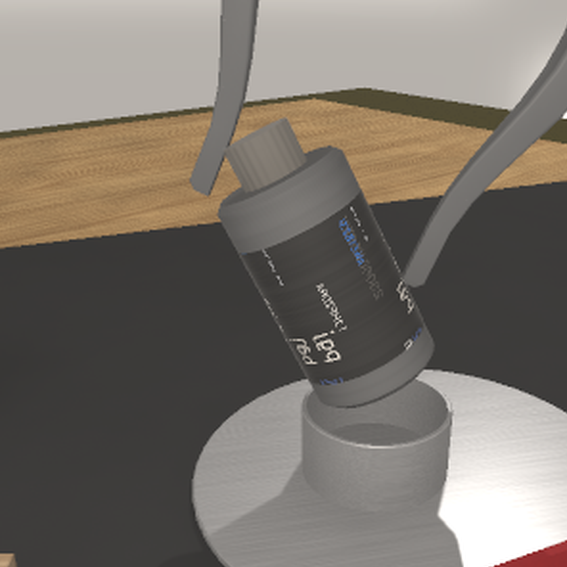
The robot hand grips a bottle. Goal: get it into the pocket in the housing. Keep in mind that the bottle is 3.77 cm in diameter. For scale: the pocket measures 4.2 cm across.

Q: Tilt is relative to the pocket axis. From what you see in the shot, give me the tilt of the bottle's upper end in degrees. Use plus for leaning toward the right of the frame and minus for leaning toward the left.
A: -27°
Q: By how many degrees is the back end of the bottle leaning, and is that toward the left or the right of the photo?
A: 27°, toward the left.
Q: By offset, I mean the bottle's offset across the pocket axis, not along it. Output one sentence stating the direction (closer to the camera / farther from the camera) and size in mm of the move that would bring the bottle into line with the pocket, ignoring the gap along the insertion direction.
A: Move it 2.8 mm closer to the camera.
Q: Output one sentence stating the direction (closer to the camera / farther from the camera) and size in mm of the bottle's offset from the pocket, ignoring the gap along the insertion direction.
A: The bottle is 2.8 mm farther from the camera.
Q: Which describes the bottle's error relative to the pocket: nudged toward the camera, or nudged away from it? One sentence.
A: It's nudged away from the camera.
